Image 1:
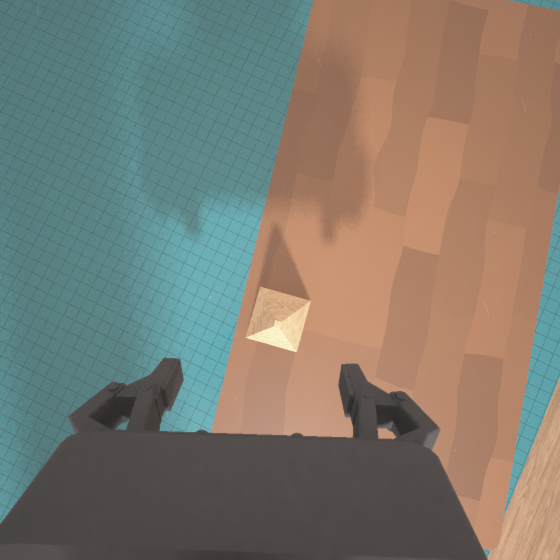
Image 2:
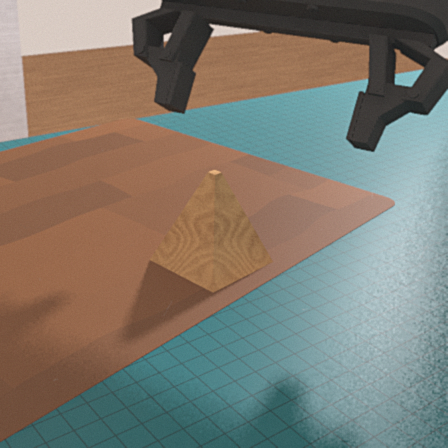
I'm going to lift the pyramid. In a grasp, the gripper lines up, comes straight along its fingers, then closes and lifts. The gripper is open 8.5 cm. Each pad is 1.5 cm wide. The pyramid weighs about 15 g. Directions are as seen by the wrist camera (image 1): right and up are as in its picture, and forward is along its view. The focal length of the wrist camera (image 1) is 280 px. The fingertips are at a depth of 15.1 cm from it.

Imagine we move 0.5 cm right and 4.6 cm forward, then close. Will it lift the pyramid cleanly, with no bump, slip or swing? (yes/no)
no

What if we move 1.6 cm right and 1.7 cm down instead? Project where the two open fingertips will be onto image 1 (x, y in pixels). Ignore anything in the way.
(212, 399) and (369, 404)
